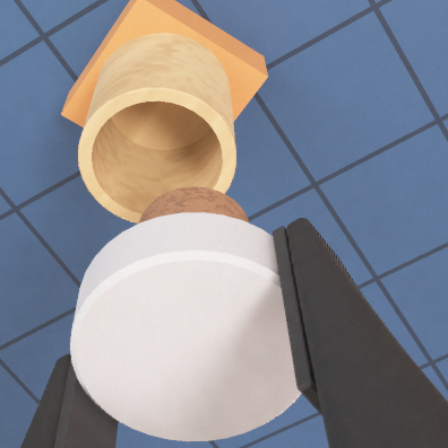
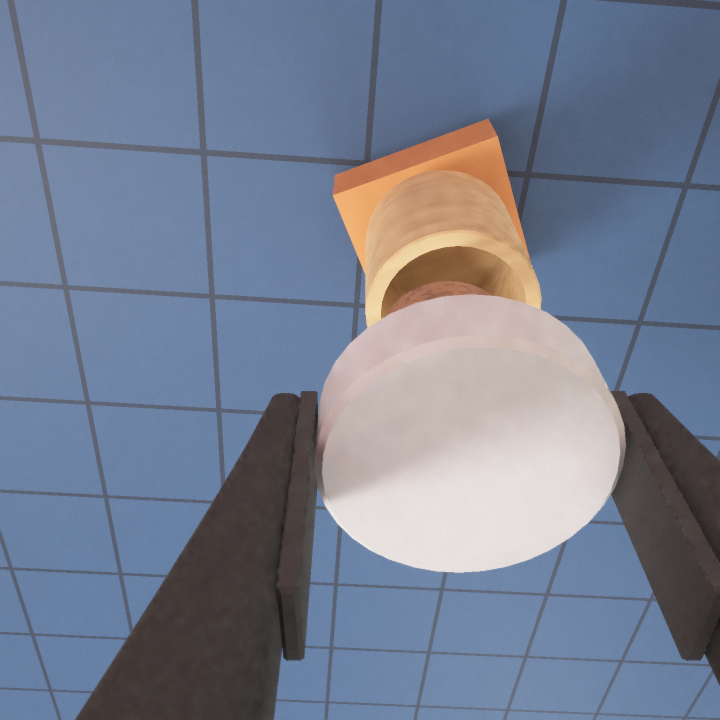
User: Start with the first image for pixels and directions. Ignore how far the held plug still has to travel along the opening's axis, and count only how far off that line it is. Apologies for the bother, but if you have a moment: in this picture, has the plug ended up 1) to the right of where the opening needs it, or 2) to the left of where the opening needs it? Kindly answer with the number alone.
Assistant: 1
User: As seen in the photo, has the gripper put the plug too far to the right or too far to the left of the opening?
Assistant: It has put it too far to the right.
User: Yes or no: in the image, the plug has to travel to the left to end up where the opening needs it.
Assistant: Yes
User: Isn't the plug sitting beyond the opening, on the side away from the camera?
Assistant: Yes
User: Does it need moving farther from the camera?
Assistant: No.
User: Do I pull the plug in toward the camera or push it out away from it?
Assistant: Pull it in toward the camera, 3 mm.
